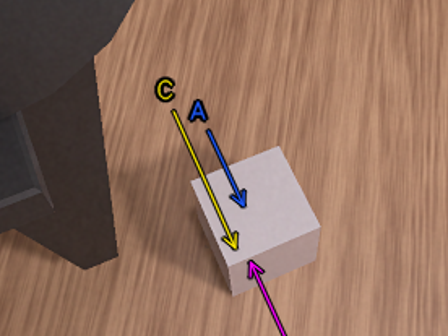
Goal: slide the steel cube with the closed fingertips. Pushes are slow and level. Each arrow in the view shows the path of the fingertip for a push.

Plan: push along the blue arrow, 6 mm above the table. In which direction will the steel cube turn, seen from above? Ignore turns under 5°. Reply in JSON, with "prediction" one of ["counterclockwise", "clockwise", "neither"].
{"prediction": "neither"}

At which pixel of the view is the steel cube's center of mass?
[255, 222]

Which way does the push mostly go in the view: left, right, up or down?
down

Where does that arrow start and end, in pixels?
From [208, 131] to [243, 205]
